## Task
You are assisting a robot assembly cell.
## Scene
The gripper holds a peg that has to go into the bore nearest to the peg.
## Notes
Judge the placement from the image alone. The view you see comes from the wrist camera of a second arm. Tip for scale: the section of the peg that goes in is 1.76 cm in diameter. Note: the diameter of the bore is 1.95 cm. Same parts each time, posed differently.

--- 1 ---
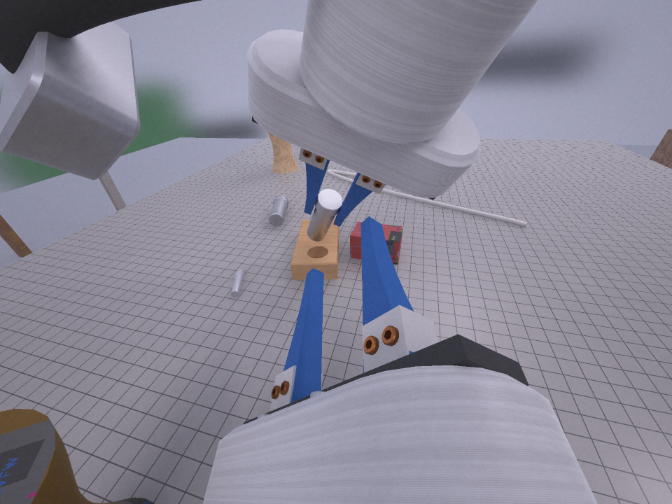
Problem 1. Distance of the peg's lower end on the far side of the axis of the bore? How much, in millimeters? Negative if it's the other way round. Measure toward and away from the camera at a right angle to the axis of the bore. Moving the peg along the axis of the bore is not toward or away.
+10.5
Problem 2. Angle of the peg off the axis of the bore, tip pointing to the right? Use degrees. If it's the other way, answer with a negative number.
-15
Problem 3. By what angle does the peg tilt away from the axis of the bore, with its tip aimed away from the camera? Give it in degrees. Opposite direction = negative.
+30
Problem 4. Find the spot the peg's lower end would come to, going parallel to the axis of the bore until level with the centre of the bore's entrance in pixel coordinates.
x=317, y=245
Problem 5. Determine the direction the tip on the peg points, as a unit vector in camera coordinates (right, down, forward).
[-0.27, 0.44, 0.86]

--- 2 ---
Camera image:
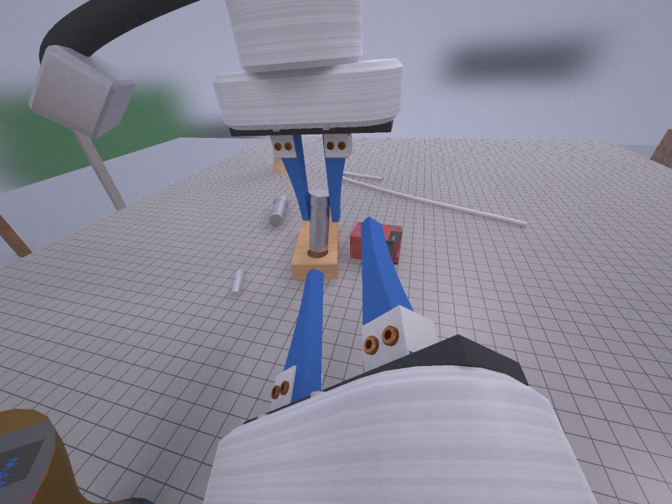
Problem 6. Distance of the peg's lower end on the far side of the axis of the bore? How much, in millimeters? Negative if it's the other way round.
+2.3
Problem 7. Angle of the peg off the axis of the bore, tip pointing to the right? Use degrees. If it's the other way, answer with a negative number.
-7
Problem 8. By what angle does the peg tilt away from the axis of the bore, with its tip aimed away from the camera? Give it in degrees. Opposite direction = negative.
-5
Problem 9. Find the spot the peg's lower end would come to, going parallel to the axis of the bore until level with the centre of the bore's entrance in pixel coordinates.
x=318, y=250
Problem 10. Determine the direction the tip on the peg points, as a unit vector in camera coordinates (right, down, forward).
[-0.07, 0.87, 0.49]

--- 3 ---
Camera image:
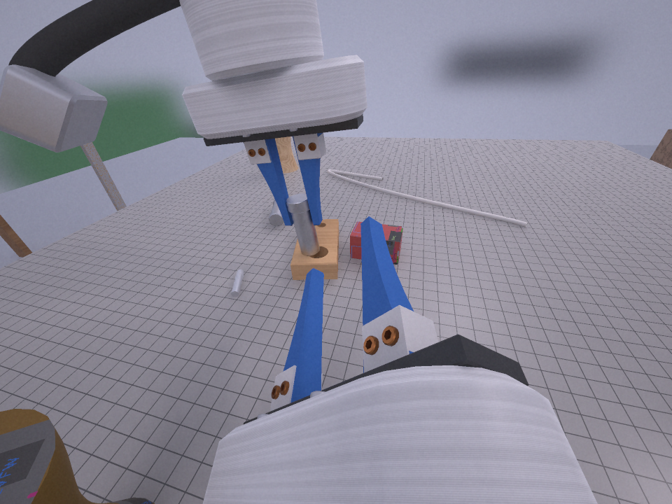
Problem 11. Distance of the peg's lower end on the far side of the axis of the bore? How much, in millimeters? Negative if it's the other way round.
+1.3
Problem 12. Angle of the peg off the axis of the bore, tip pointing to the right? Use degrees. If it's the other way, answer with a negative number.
+6
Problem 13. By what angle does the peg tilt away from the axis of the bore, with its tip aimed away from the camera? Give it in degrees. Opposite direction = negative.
-2
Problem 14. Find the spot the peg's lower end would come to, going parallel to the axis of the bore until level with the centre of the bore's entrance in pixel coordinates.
x=310, y=252
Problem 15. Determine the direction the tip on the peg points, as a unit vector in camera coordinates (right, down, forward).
[0.15, 0.82, 0.55]

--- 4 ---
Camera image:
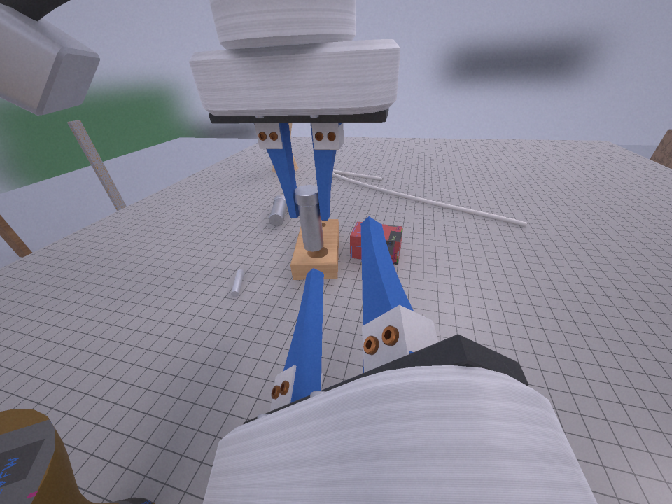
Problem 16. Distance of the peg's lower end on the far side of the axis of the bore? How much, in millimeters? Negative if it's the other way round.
-7.7
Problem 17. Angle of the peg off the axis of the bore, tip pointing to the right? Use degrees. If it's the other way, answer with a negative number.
0
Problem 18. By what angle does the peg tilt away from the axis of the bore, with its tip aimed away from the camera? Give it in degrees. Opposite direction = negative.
+1
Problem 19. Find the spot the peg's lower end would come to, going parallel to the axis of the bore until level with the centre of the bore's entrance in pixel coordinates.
x=315, y=257
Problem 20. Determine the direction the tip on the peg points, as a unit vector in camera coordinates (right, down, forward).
[0.05, 0.80, 0.59]
